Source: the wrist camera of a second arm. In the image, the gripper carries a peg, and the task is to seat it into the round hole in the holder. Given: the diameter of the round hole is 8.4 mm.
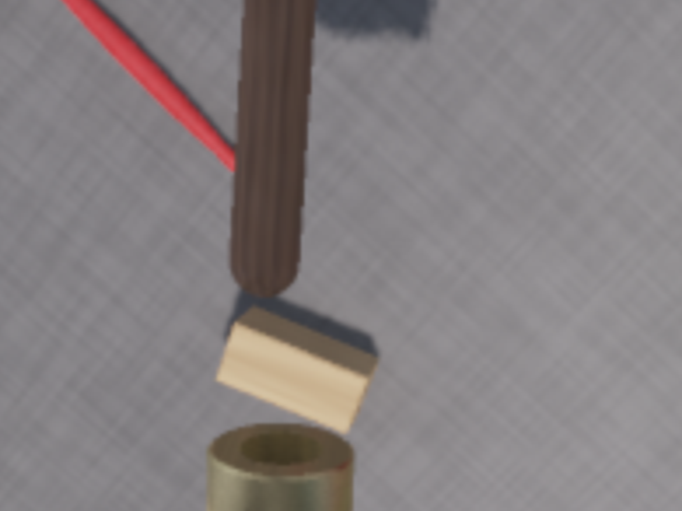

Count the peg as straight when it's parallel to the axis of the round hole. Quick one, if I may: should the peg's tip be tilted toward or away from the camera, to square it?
Away
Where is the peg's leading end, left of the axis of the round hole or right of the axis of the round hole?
left
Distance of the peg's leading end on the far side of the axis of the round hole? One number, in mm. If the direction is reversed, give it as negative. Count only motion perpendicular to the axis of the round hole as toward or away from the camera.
1.0
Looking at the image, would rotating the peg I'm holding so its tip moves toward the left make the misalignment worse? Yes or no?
Yes
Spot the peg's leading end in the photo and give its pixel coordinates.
(262, 296)
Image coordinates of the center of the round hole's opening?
(281, 448)
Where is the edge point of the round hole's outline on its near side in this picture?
(281, 464)
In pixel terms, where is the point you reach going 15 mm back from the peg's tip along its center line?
(271, 137)
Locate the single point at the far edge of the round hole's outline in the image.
(281, 432)
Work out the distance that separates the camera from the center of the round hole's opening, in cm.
12.3 cm
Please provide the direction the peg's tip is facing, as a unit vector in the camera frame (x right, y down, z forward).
[-0.08, 0.99, 0.12]
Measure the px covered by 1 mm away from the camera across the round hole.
3.8
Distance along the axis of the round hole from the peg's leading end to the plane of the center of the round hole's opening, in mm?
15.3 mm
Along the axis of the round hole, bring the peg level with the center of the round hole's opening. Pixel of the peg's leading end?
(260, 444)
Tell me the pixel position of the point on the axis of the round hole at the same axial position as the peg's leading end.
(284, 300)
